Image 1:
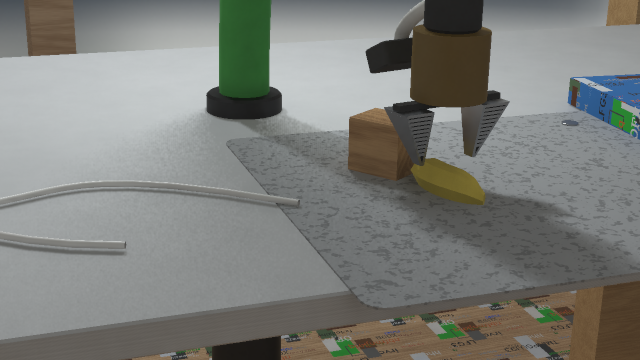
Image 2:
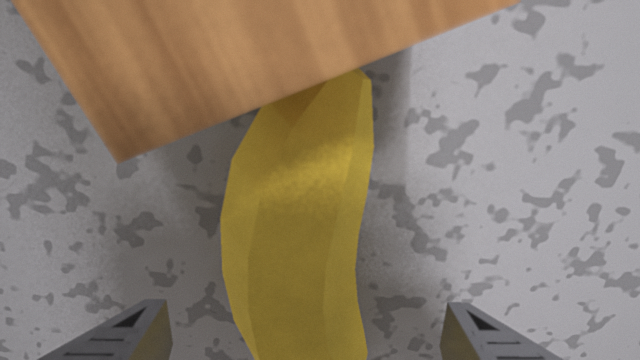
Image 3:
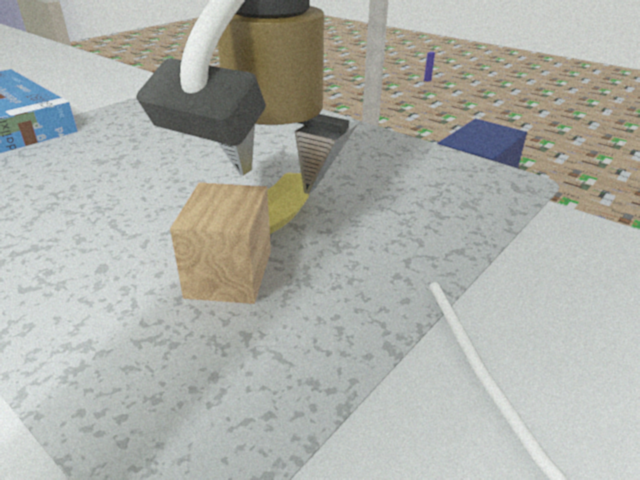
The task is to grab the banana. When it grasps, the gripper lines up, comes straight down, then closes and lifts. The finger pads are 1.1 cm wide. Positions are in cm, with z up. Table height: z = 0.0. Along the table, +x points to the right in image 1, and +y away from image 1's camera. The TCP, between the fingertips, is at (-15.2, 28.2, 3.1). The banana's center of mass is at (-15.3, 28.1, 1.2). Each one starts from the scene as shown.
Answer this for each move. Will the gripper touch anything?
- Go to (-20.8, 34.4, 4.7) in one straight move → Yes.
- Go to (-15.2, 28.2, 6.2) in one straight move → No.
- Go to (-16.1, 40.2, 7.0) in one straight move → Yes.
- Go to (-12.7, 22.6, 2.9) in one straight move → No.
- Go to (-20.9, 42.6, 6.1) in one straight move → Yes.
